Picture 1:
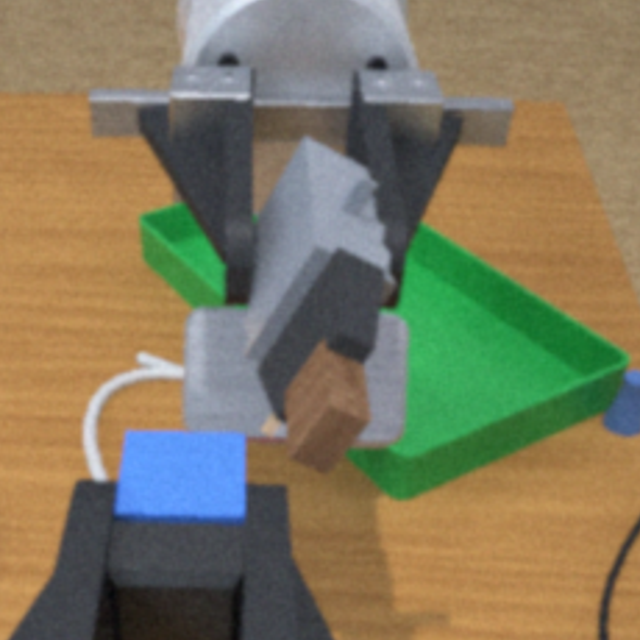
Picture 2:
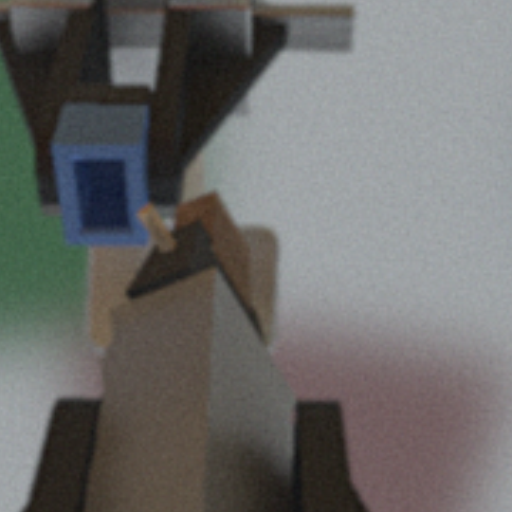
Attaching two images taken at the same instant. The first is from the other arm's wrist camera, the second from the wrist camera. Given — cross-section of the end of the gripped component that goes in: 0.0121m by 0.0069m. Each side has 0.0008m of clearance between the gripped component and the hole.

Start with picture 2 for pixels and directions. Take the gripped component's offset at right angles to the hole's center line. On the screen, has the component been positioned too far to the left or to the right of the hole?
It has been positioned too far to the right.

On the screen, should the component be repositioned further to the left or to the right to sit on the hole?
It should be repositioned further to the left.

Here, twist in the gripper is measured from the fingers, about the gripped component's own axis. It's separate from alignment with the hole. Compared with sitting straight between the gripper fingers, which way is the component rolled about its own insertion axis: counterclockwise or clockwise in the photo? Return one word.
counterclockwise

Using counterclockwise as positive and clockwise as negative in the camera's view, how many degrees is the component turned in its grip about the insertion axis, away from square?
+26°

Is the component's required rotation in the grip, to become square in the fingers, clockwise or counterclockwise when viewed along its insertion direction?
Clockwise

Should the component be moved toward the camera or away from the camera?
away from the camera

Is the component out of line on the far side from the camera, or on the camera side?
On the camera side, 8.2 mm.

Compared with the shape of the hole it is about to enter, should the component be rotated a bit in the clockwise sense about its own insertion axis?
Yes
